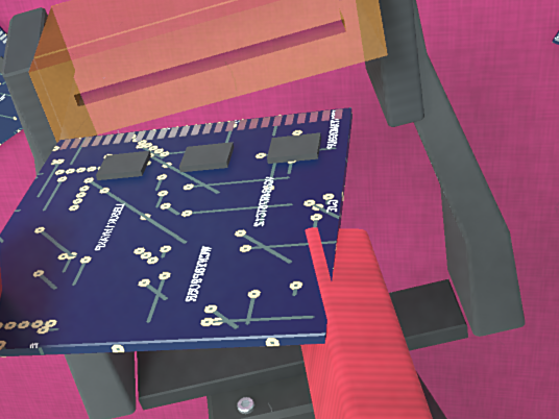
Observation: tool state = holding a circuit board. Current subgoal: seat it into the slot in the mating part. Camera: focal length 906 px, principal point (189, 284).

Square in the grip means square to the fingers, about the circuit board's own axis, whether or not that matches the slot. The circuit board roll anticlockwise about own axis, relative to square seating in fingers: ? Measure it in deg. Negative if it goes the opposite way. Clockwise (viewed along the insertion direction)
+15

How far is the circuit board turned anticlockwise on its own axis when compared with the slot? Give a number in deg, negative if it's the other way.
-4

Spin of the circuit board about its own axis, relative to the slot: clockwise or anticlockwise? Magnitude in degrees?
Clockwise, 4°

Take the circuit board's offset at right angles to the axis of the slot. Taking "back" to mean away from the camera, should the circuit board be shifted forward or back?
forward

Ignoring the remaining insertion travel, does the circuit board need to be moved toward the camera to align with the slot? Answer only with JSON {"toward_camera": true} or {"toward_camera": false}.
{"toward_camera": true}

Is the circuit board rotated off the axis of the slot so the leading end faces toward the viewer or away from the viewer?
Toward

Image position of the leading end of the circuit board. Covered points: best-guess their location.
(199, 128)

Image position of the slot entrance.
(207, 63)

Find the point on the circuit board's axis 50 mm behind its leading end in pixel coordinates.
(129, 308)

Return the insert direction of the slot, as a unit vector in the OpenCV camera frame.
[-0.02, -0.57, 0.82]

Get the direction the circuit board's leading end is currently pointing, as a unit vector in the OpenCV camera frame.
[0.19, -0.60, 0.78]

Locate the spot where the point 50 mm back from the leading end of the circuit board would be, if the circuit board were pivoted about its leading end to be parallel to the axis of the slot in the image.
(210, 295)

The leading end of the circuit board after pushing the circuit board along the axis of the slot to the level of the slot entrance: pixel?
(196, 80)

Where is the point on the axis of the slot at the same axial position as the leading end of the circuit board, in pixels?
(212, 109)
